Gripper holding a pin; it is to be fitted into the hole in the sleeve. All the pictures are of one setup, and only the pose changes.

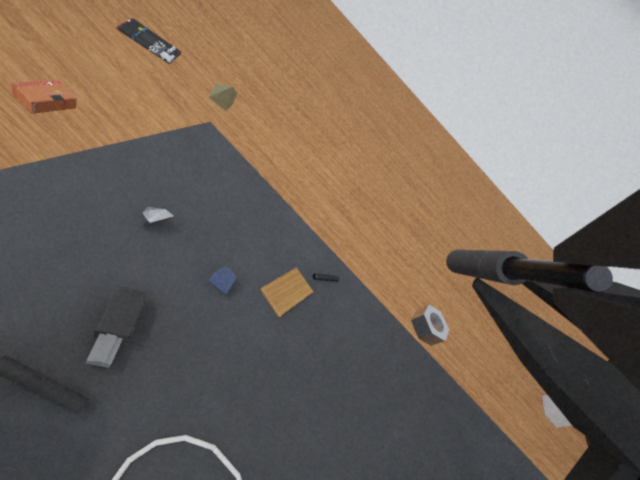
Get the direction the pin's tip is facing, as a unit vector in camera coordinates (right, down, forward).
[0.03, 0.02, 1.00]

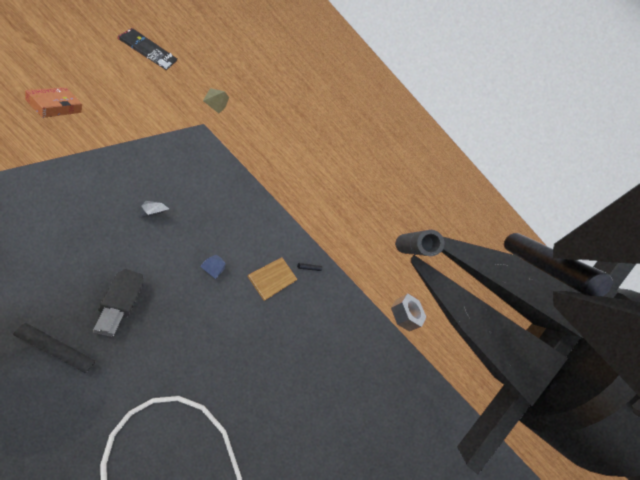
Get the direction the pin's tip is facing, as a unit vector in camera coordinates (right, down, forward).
[-0.02, -0.32, 0.95]

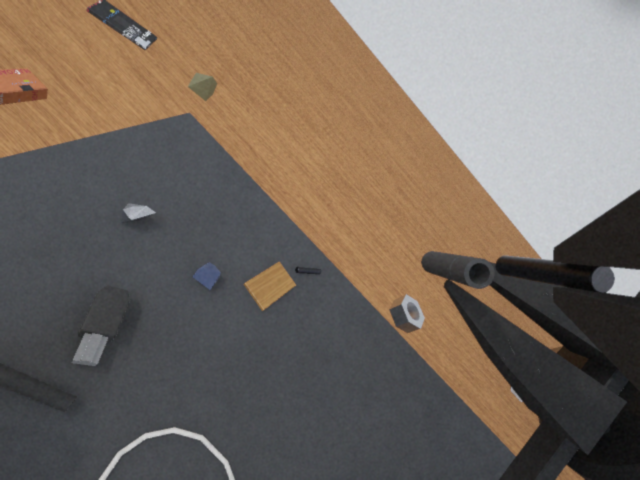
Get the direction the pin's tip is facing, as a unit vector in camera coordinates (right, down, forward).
[-0.12, -0.02, 0.99]

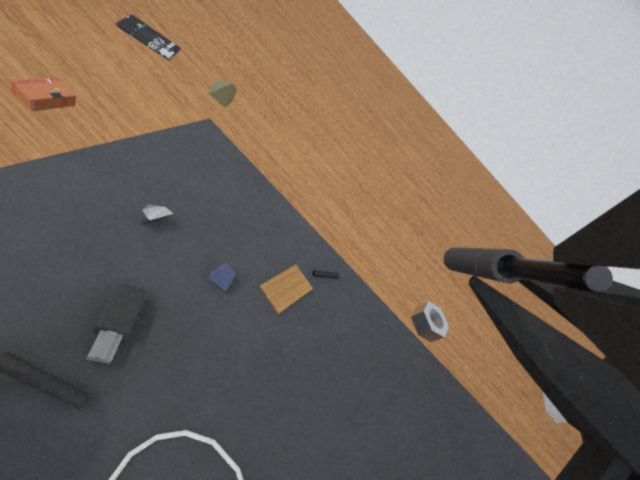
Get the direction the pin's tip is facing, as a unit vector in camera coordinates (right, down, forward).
[0.04, 0.01, 1.00]

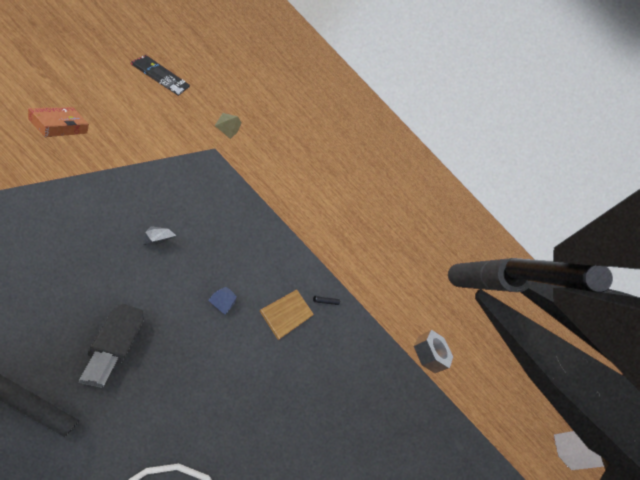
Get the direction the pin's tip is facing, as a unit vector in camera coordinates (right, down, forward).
[0.03, 0.02, 1.00]

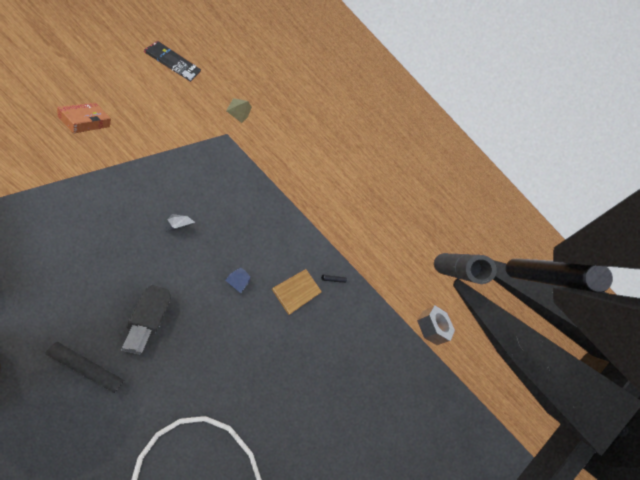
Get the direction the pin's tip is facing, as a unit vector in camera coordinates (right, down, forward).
[0.03, 0.02, 1.00]

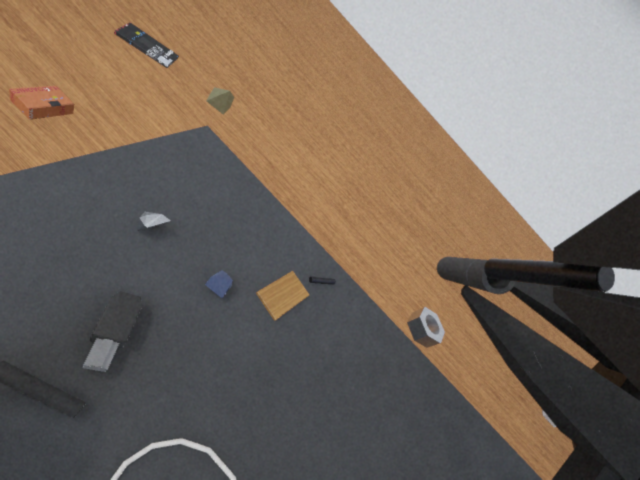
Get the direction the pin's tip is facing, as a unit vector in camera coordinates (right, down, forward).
[-0.32, 0.02, 0.95]

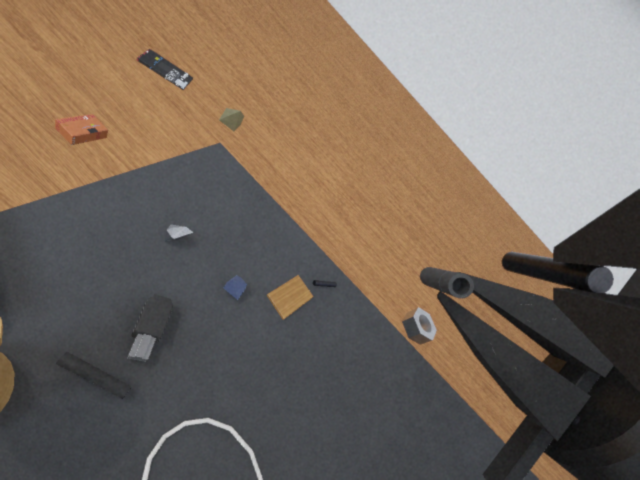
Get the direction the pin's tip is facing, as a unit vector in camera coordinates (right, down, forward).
[-0.03, -0.07, 1.00]
